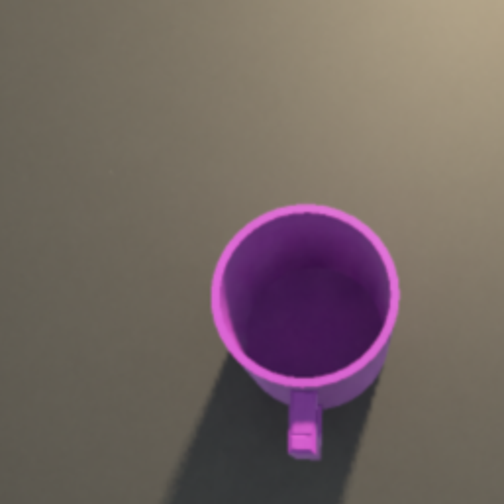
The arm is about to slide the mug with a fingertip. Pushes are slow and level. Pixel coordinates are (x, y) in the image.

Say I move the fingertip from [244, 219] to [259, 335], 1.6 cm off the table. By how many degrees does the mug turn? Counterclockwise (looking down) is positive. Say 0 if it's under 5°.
35
